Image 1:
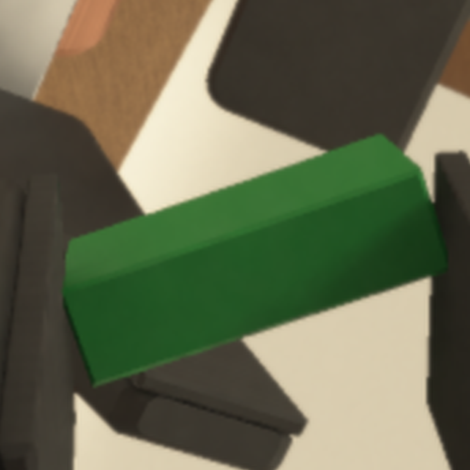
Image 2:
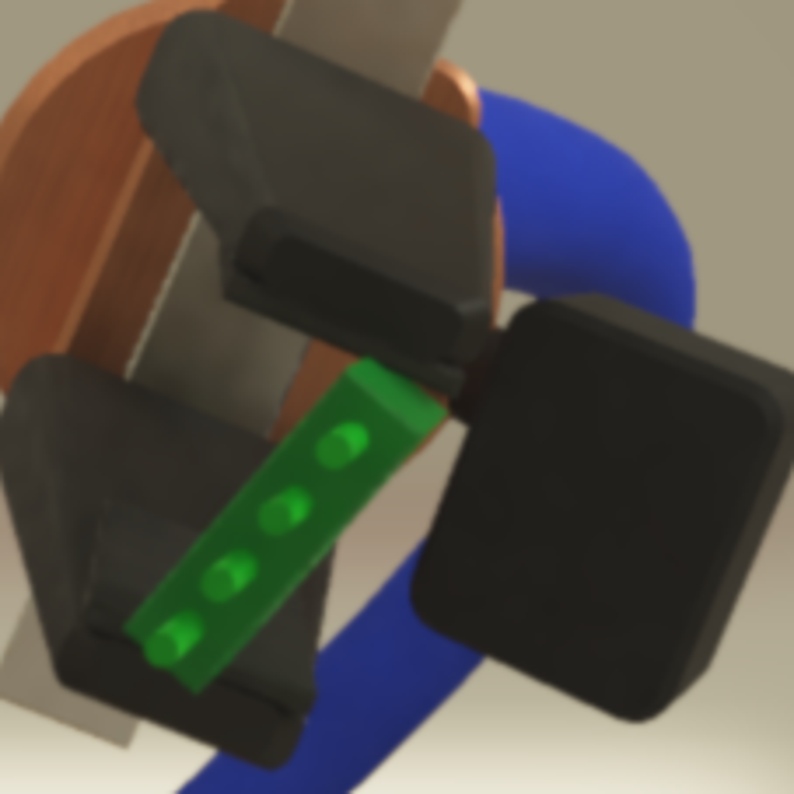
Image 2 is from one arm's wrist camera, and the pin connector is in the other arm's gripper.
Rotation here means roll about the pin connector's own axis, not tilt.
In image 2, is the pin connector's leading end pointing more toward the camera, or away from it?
toward

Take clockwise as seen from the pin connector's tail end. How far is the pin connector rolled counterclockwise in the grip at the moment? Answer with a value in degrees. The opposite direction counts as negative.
16

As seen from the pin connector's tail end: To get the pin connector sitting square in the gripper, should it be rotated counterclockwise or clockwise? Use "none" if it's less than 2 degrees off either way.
clockwise

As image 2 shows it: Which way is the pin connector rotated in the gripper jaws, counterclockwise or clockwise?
clockwise

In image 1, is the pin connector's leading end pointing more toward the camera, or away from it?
away
